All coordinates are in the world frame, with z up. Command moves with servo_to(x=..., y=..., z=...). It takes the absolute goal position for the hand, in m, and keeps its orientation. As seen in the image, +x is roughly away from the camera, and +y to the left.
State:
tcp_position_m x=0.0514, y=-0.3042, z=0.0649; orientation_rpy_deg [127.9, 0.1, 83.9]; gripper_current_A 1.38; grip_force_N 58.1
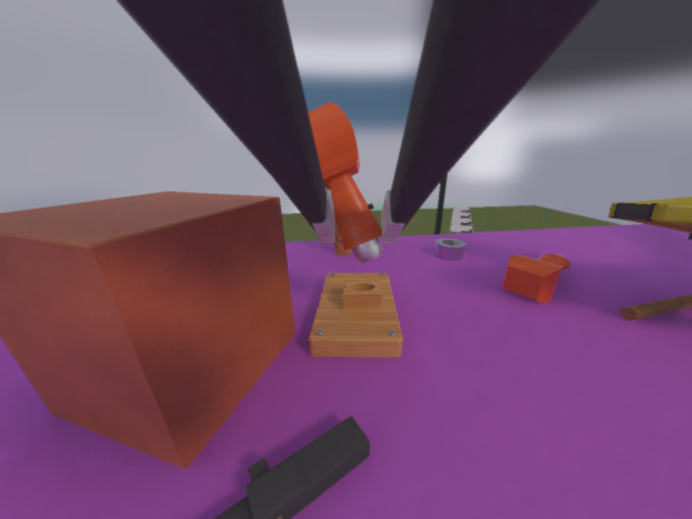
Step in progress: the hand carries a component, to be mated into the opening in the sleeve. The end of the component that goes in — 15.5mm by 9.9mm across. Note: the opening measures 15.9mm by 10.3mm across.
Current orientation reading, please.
[127.9, 0.1, 83.9]
